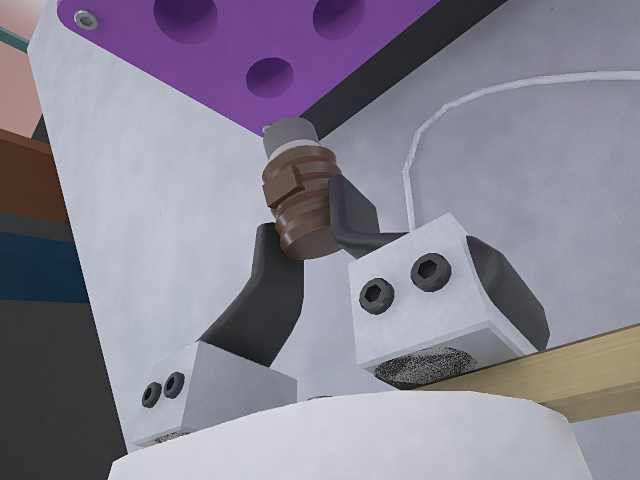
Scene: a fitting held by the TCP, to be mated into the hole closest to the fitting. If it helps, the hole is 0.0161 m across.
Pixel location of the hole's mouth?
[270, 79]
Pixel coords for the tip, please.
[288, 135]
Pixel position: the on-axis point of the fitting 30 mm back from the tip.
[317, 224]
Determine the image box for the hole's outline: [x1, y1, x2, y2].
[245, 57, 294, 98]
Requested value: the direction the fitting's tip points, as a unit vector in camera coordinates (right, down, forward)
[-0.28, -0.89, 0.37]
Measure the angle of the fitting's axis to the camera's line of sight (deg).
51.7 degrees
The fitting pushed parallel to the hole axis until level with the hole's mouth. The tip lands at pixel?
[270, 72]
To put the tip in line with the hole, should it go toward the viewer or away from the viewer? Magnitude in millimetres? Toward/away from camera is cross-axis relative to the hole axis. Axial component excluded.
away, 3 mm
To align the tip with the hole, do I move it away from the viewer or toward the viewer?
away
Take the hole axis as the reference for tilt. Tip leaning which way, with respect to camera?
Toward the camera.
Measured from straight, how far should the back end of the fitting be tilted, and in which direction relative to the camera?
2.0°, toward the camera
